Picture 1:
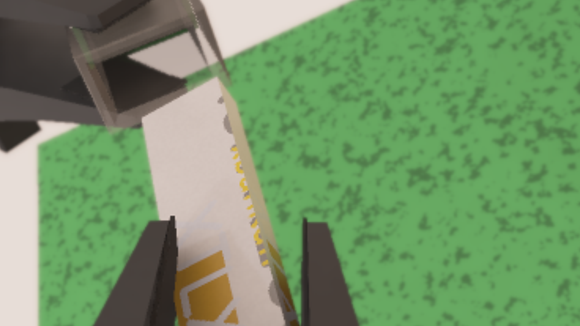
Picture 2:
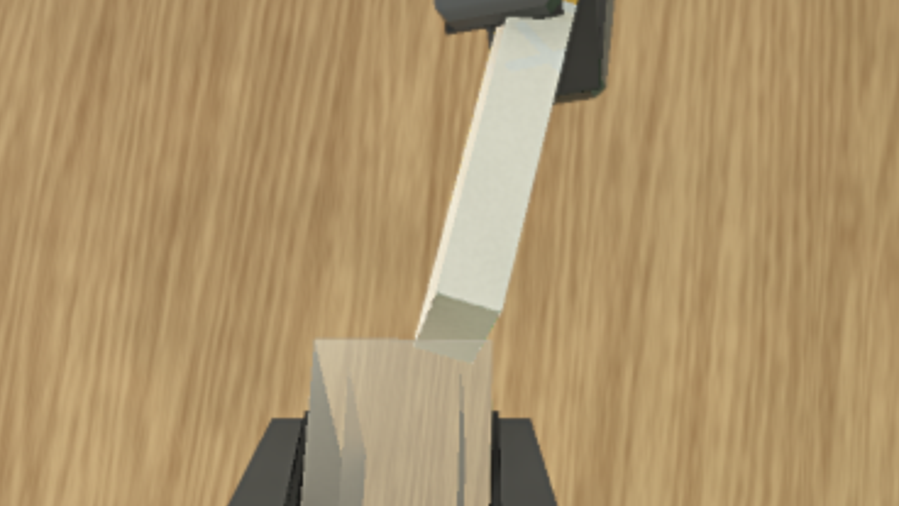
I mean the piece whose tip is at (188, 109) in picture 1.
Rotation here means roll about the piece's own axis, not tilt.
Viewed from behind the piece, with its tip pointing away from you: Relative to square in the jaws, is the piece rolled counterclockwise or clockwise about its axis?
Counterclockwise

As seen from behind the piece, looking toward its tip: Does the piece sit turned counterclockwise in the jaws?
Yes

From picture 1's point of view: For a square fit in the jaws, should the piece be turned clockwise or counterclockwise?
Clockwise

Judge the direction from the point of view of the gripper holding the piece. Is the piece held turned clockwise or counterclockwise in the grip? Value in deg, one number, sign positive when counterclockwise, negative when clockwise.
26
